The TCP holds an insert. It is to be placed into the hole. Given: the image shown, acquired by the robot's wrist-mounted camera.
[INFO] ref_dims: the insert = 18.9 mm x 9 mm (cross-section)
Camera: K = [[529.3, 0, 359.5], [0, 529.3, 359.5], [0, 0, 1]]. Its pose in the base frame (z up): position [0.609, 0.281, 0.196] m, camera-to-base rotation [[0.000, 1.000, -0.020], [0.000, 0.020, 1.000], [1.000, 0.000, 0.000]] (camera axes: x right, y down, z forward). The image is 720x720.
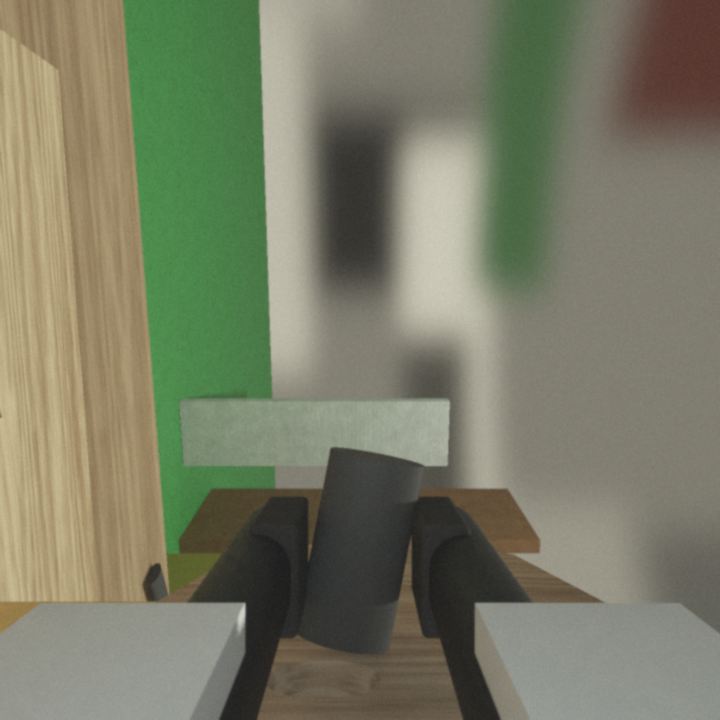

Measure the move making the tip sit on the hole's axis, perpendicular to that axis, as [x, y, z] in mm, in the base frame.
[0.1, -6.5, -3.6]
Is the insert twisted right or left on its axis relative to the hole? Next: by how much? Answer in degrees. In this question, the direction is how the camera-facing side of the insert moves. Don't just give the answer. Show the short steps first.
Across its tip, its midline runs from (296, 630) to (388, 647)
Matched to the hole, that would run from (296, 630) to (388, 647)
So it's rolled about 0°
=> 0°
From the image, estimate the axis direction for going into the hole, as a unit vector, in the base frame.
[1.00, 0.02, 0.00]
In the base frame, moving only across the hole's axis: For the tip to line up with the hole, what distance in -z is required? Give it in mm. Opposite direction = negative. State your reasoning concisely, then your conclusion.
Move right ≈ -3.9 mm, along [0.00, 0.05, 1.00]
Move away from the camera ≈ -6.3 mm, along [-0.02, 1.00, -0.05]
z: -3.9 × 1.0 + -6.3 × -0.05 = -3.6 mm
=> 3.6
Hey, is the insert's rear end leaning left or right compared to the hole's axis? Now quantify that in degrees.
11° right
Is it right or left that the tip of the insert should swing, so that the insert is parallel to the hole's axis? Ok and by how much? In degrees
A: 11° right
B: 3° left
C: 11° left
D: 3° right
A
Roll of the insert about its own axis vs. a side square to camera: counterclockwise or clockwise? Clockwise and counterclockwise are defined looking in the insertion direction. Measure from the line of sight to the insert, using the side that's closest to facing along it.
counterclockwise
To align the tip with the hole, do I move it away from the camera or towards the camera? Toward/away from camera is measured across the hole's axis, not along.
towards
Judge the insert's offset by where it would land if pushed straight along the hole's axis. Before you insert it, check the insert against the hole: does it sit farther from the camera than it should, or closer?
Farther
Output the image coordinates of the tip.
(342, 638)
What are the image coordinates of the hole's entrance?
(321, 678)
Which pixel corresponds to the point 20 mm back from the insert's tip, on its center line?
(361, 539)
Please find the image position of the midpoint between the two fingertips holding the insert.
(360, 543)
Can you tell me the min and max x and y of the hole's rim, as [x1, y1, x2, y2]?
[263, 660, 379, 698]
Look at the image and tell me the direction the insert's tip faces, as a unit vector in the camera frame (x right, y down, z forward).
[-0.19, 0.98, 0.00]
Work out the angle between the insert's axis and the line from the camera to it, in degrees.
63
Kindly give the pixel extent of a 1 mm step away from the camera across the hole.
3.3
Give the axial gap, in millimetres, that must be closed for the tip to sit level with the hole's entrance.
3.9 mm
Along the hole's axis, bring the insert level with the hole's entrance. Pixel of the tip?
(342, 658)
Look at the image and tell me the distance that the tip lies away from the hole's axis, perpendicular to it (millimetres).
7.4
